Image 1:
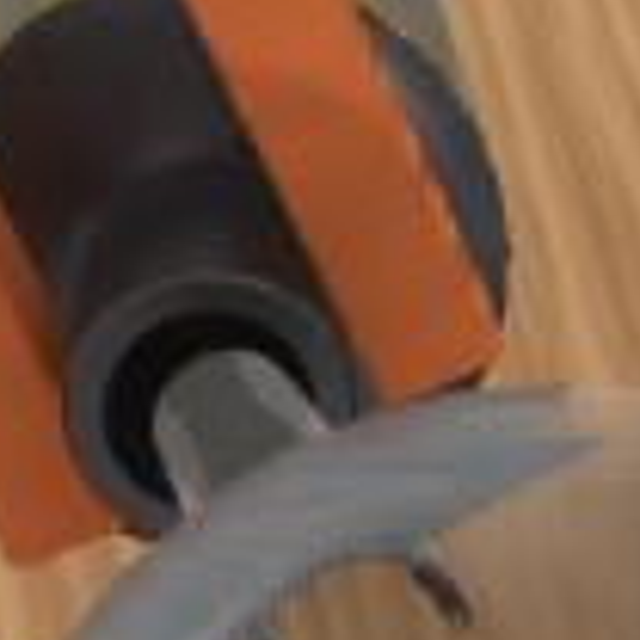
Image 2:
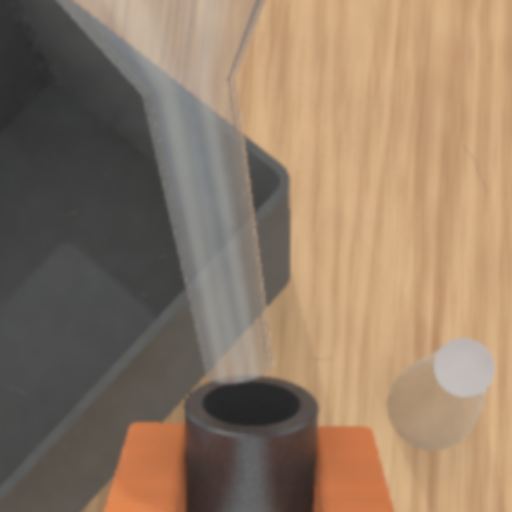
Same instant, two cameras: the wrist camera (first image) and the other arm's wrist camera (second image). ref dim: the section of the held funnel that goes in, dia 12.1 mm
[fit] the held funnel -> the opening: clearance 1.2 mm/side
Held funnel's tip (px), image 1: [228, 422]
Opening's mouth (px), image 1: [209, 413]
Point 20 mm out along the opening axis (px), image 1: [209, 526]
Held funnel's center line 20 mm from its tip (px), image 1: [290, 528]
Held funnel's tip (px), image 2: [239, 369]
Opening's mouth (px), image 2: [251, 402]
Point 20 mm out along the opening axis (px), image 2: [253, 272]
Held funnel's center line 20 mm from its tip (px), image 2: [215, 233]
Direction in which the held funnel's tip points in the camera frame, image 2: [0.17, 0.92, 0.34]
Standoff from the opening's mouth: 6 mm
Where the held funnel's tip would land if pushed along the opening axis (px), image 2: [239, 405]
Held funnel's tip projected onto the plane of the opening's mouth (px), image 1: [227, 392]
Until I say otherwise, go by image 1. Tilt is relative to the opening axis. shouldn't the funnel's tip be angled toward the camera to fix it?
yes
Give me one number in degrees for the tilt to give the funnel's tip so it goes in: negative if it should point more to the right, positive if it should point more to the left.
-10°
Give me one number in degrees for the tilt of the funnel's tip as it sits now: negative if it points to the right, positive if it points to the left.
+10°
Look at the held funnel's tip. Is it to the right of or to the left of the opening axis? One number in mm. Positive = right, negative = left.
1
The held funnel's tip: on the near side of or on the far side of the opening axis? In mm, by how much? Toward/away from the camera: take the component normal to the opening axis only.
2 mm to the near side
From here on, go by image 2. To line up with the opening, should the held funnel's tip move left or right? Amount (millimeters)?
2 mm right
